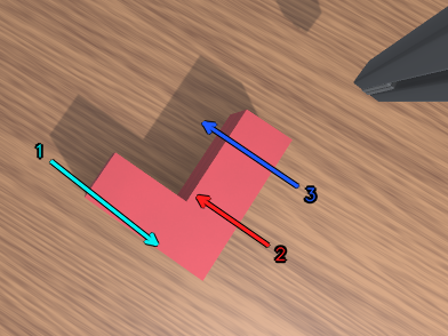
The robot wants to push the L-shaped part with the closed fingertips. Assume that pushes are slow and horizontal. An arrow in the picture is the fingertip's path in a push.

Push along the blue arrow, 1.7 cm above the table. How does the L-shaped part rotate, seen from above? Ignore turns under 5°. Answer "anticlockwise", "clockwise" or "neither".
anticlockwise
